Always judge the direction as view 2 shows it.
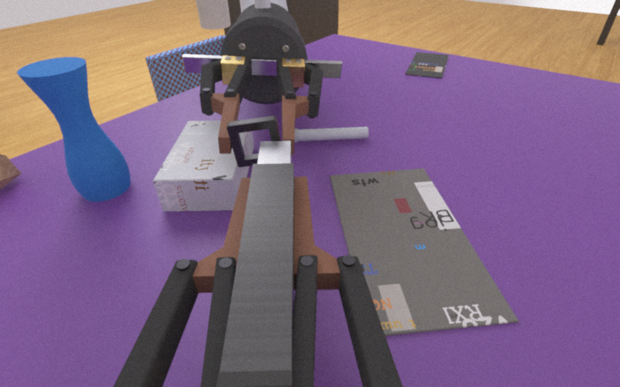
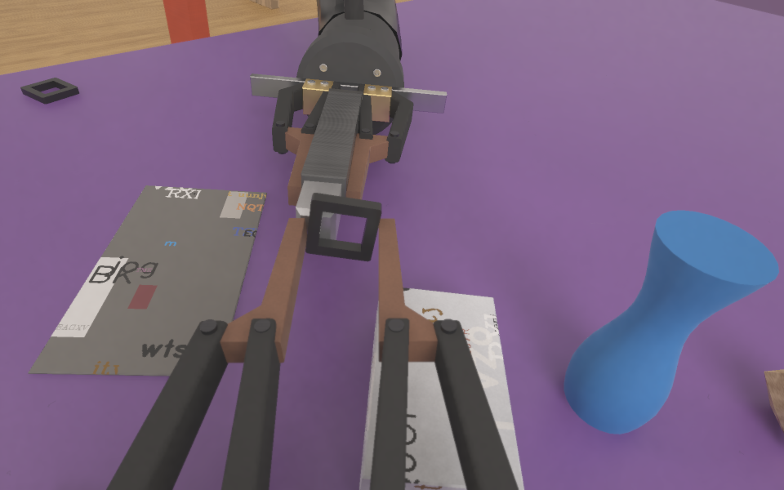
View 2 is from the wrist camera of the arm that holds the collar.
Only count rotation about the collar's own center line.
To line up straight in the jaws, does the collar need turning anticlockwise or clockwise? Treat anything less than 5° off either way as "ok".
anticlockwise
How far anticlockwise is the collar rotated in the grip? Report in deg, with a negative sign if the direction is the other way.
-10
